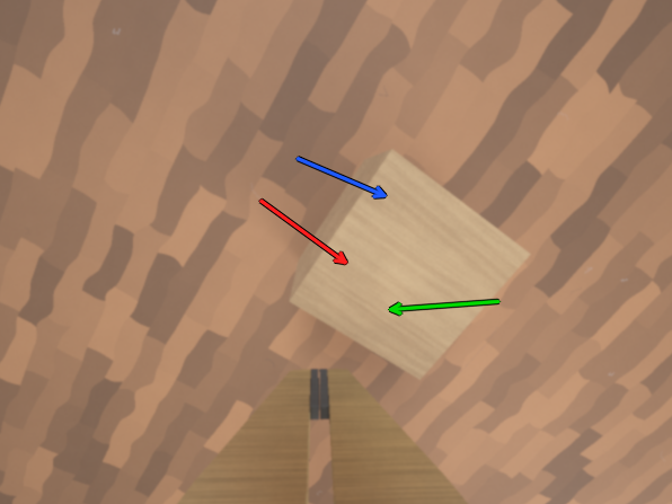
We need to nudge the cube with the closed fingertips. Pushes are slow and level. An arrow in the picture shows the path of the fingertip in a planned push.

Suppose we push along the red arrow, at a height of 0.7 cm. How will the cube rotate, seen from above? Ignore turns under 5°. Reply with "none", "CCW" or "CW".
CCW

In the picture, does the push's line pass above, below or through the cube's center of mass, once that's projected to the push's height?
Below it

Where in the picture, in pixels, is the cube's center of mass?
[389, 257]

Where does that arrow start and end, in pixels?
From [261, 200] to [345, 262]
